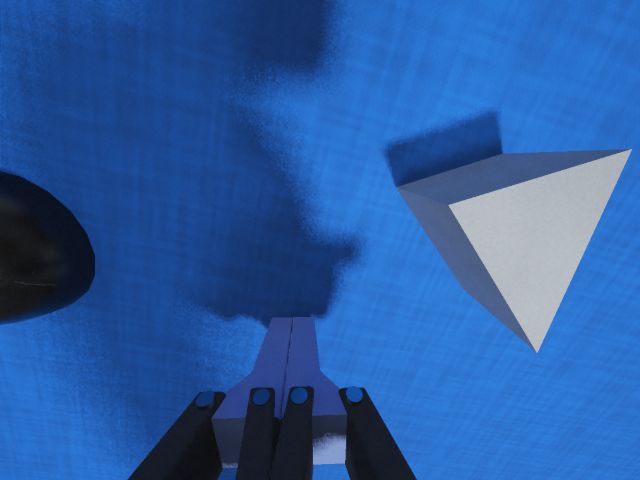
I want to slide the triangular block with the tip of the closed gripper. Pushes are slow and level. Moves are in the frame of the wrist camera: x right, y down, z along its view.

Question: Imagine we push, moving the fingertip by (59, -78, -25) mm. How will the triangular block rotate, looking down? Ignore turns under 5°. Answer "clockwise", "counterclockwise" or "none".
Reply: clockwise
